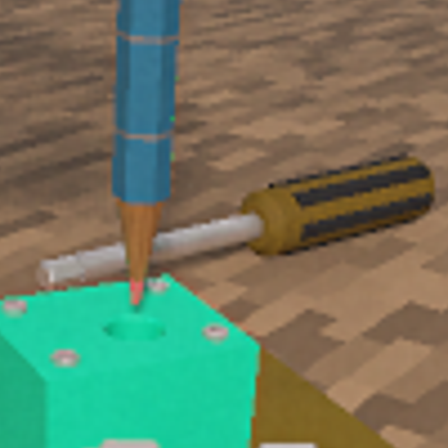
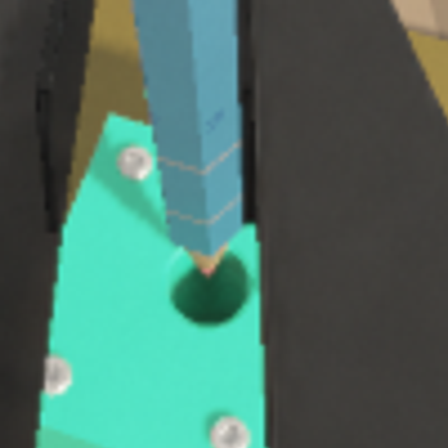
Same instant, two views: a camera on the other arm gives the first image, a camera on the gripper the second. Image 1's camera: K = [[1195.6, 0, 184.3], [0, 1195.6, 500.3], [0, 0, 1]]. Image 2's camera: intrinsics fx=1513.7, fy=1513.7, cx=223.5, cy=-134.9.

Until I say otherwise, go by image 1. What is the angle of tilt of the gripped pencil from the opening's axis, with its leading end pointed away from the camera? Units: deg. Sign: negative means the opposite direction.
0
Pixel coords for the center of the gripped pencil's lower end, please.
[135, 304]
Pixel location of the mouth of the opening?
[133, 327]
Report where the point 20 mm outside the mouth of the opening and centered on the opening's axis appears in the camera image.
[138, 213]
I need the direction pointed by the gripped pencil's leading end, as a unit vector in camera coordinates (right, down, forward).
[-0.06, 0.85, 0.53]
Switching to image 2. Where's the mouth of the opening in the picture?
[208, 282]
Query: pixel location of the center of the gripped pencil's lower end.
[207, 270]
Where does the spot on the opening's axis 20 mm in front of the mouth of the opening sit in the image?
[202, 226]
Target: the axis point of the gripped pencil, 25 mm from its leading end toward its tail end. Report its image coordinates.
[200, 196]
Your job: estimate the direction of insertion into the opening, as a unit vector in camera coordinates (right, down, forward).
[0.02, 0.54, 0.84]
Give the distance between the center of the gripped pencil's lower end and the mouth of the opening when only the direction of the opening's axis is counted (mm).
4 mm
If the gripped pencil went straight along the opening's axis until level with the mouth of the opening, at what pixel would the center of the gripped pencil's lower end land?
[209, 281]
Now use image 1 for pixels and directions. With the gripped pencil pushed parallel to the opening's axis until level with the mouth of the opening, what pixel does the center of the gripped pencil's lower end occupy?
[134, 327]
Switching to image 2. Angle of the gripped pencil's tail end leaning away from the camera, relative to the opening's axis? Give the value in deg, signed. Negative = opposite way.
0
